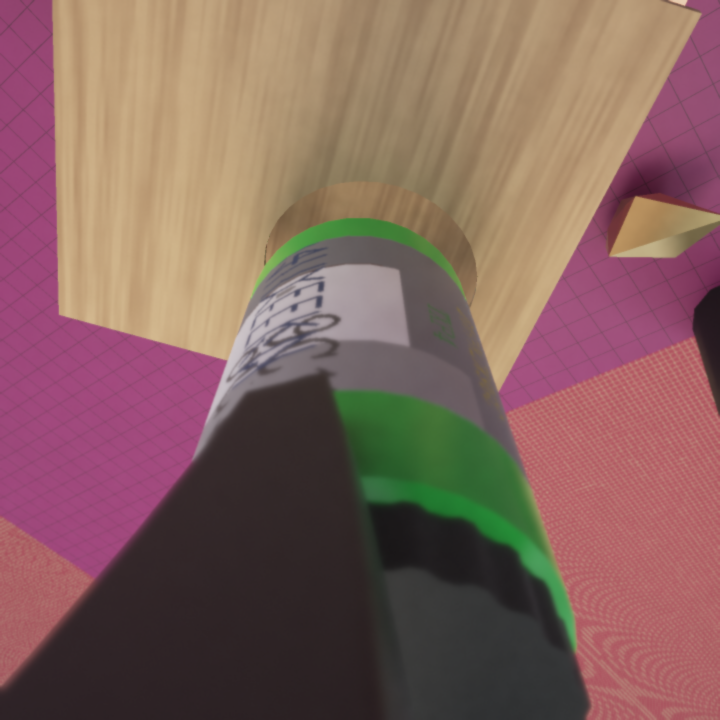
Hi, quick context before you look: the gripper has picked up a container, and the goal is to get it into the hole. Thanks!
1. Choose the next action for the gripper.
Swing the container's rear end 4° left and 17° farther from the camera, pivoting on its leading end. Then guide it straight in.
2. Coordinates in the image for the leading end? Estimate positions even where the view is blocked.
[358, 322]
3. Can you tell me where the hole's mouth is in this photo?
[369, 277]
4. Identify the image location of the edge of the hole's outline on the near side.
[388, 184]
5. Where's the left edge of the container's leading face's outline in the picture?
[258, 304]
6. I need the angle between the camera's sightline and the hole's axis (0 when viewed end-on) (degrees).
36°
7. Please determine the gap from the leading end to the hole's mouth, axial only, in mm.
20 mm
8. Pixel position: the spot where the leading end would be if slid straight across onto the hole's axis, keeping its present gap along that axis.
[360, 319]
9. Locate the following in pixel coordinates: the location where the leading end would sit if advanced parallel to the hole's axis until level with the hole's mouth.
[366, 279]
